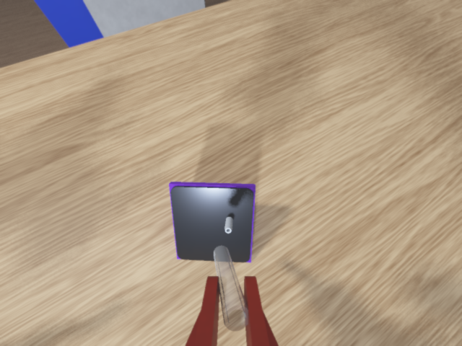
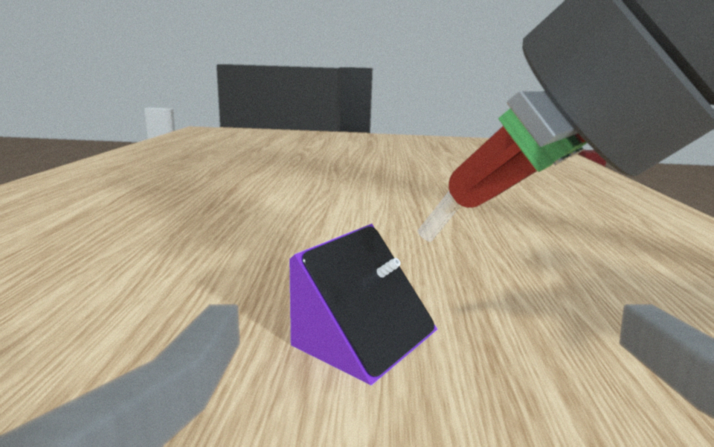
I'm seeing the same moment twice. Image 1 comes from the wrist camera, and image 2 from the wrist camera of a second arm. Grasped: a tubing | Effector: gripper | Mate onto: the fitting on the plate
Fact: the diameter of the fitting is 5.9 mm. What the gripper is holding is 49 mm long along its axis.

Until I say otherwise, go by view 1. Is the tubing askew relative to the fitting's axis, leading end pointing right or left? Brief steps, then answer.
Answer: Leading end at (221, 252)
30 mm back along its center line: (228, 283)
If it were straight, that would be at (214, 300)
The difference has a component of 11.9 px right
At about 2.19 px/mm, that's 11.9 / 2.19 = 5.4 mm
Its back end leans asin(5.4 / 30) = 10° that way, so its leading end points left
Final answer: Left
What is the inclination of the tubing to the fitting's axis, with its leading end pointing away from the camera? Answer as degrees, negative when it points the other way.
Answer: 18
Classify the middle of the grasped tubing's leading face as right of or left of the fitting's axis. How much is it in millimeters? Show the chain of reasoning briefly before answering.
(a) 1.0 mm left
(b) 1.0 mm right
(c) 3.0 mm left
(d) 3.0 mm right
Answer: Leading end at (221, 252), fitting at (228, 230)
Gap along the axis ≈ 26.6 mm
Pushed straight on, it lands at (224, 226)
Its miss has a component of 3.9 px left
Scale that way ≈ 1.32 px/mm
Offset = 3.9 / 1.32 = 3.0 mm
Final answer: c
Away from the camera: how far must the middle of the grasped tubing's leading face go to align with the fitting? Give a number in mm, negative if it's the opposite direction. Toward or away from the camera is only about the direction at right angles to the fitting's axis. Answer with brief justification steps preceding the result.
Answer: View 1: leading end at (221, 252), fitting at (228, 230)
View 2: leading end at (424, 236), fitting at (397, 261)
Let g be the gap along the axis, d the offset away from view 1's camera, and s the offset to the right in view 1
s ≈ -3.0 mm
In view 1 it looks 13.5 mm out along the axis: 0.59 g + 0.8 d + 0.01 s = 13.5
In view 2 it looks 19.5 mm out along the axis: 0.79 g - 0.09 d + 0.61 s = 19.5
Solving: g = 26.7 mm, d = -2.8 mm
Final answer: 2.8
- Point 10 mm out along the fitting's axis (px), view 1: (227, 239)
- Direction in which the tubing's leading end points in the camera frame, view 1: [-0.17, -0.04, 0.99]
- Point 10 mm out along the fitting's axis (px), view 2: (409, 254)
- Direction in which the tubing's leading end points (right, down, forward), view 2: [-0.54, 0.75, 0.38]
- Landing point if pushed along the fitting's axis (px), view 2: (391, 258)
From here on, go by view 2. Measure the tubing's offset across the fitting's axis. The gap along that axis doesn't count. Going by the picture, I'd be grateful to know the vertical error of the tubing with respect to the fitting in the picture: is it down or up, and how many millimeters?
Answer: Up, 3.3 mm
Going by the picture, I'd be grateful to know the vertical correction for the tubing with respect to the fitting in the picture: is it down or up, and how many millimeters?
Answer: Down, 3.3 mm
